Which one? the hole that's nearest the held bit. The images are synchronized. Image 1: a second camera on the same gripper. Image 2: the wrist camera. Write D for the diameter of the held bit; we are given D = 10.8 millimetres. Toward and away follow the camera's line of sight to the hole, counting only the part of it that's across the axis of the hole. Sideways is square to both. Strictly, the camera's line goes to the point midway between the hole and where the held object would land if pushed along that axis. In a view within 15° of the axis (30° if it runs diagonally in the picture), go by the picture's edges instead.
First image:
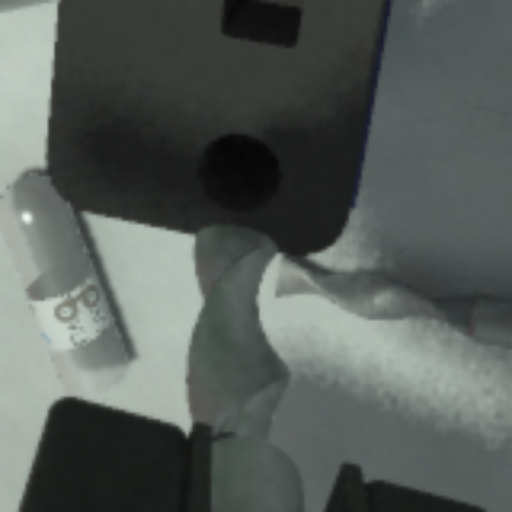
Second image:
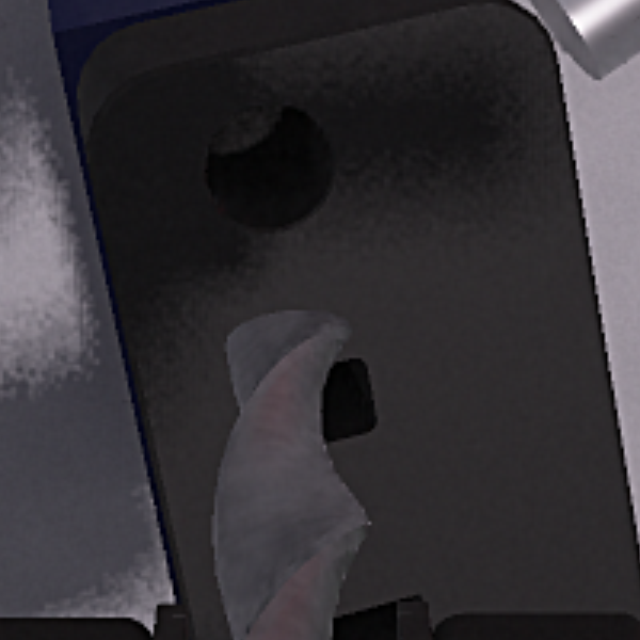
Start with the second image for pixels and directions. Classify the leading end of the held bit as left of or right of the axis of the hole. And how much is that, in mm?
Left, 5.2 mm
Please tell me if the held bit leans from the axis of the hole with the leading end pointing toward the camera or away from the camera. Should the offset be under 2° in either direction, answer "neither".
neither
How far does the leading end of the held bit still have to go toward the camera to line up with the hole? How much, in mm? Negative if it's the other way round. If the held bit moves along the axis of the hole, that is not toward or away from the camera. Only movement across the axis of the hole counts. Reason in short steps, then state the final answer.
The second image: leading end at (288, 337), hole at (270, 167)
The first image: leading end at (236, 243), hole at (239, 173)
Let g be the gap along the axis, d the offset away from the second image's camera, and s the offset to the right in the second image
s ≈ -5.2 mm
In the second image it looks 13.1 mm out along the axis: 0.33 g + 0.94 d + 0.04 s = 13.1
In the first image it looks 8.3 mm out along the axis: 0.46 g - 0.8 d + 0.39 s = 8.3
Solving: g = 29.2 mm, d = 3.9 mm
Answer: 3.9
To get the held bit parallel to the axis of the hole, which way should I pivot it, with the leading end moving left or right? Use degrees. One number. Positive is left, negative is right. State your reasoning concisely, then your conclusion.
Leading end at (288, 337)
30 mm back along its center line: (291, 558)
If it were straight, that would be at (365, 515)
The difference has a component of 85.9 px left
At about 15.18 px/mm, that's 85.9 / 15.18 = 5.7 mm
Its rear end leans asin(5.7 / 30) = 11° that way, so its leading end points right
Answer: 11
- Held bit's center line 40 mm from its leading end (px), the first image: (240, 446)
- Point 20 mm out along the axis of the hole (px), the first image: (214, 236)
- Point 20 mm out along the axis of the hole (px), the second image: (305, 233)
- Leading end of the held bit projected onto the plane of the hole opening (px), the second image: (240, 223)
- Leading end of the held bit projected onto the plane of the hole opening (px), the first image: (269, 150)
